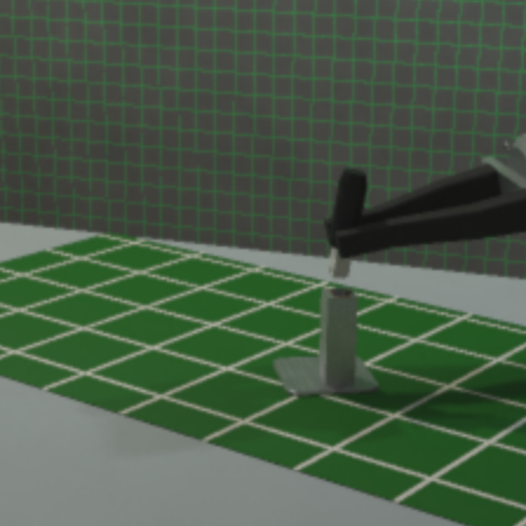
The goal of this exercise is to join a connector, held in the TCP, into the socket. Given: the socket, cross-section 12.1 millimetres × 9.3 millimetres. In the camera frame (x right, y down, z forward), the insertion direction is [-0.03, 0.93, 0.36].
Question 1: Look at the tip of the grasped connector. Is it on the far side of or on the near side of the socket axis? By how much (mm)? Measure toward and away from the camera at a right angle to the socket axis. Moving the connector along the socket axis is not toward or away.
Unclear from this view: somewhere between 3.0 mm to the far side and 20.0 mm to the far side. I'd look again from closer, or from another side.
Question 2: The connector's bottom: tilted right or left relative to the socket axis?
left
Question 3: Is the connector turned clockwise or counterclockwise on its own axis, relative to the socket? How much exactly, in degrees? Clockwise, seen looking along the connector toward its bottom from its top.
Unclear from this view: somewhere between 20 degrees clockwise and 27 degrees counterclockwise. I'd look again from closer, or from another side.
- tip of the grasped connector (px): (336,274)
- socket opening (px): (339,292)
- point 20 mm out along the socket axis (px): (340,253)
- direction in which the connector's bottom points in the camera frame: [-0.17, 0.92, 0.35]
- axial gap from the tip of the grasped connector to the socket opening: 6.8 mm
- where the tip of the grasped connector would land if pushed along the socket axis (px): (336,288)
